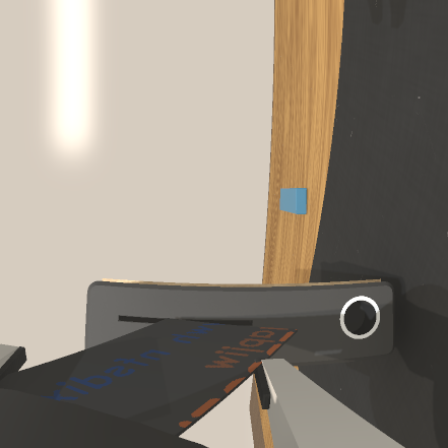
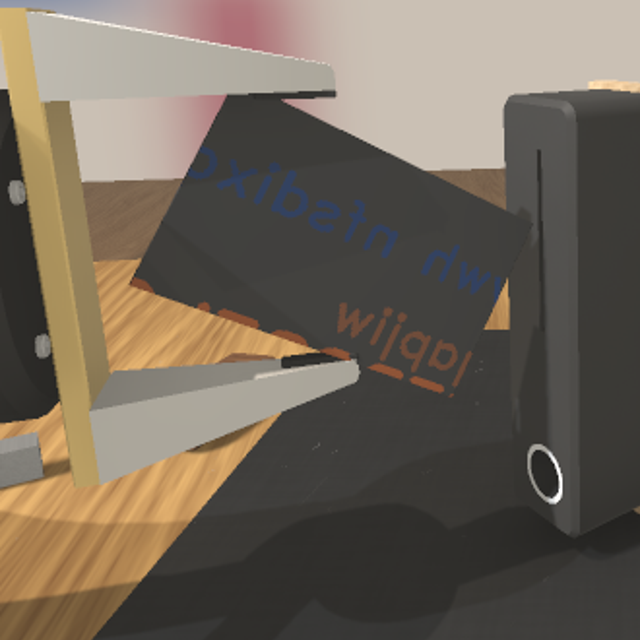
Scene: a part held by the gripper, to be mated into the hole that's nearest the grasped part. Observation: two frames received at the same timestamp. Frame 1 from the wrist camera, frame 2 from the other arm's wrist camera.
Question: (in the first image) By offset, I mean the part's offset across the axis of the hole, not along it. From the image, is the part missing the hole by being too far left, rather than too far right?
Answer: No
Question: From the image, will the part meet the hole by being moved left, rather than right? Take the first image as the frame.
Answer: Yes
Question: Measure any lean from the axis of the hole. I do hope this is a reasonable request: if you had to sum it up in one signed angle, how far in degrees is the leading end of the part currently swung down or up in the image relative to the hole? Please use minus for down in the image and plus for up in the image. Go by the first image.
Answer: +12°
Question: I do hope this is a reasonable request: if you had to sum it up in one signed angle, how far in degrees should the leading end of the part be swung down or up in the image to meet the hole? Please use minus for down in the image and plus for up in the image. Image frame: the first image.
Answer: -12°
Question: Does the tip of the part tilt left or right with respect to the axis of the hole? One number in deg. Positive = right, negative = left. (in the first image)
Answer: 31
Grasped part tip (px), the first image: [227, 325]
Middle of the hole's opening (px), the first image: [185, 322]
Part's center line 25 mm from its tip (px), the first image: [191, 346]
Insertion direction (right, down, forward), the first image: [0.00, 0.36, 0.93]
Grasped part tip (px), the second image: [492, 309]
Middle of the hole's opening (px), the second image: [540, 243]
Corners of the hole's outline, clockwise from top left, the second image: [536, 150], [540, 151], [544, 332], [539, 330]
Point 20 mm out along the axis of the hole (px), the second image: [481, 255]
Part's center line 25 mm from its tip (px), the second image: [414, 276]
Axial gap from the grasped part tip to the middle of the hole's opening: 17.1 mm
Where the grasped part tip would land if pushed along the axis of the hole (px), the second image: [541, 296]
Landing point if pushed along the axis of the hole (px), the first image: [225, 322]
